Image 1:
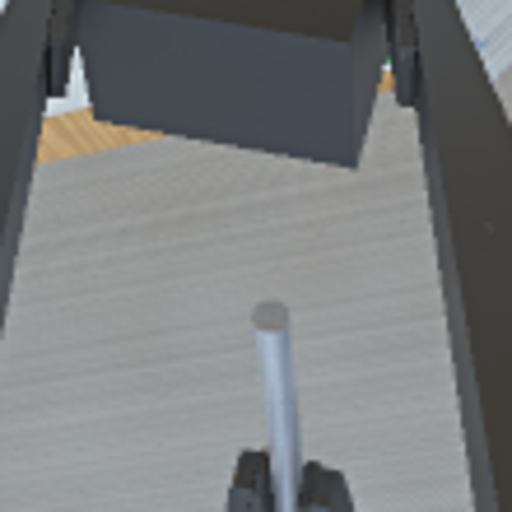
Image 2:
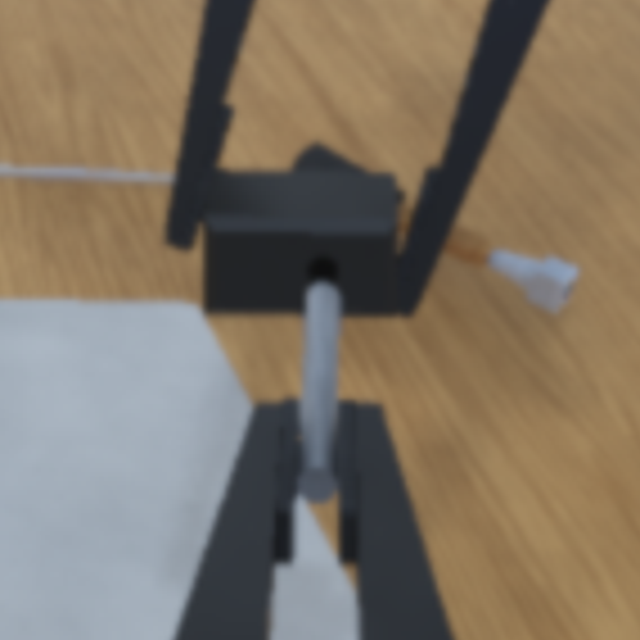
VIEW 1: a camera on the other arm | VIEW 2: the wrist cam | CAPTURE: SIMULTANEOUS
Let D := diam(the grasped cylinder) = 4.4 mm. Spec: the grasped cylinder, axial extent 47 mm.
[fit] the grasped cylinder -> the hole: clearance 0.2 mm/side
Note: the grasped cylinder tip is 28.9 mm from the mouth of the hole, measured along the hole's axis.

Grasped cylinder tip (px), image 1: (270, 316)
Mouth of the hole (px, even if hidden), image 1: (273, 102)
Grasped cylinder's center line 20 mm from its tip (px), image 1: (280, 405)
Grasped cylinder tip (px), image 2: (322, 299)
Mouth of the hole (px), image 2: (322, 271)
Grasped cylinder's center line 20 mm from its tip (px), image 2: (320, 368)
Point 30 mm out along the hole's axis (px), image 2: (321, 361)
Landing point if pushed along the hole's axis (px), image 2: (324, 217)
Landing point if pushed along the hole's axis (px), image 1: (252, 166)
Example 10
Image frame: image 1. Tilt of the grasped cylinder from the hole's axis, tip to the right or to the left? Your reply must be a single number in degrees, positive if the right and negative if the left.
0
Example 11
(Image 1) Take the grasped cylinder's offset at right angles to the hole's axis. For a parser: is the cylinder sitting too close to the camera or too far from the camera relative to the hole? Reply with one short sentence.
It is too close to the camera.
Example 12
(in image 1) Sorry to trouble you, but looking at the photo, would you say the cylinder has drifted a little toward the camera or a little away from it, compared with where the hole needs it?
toward
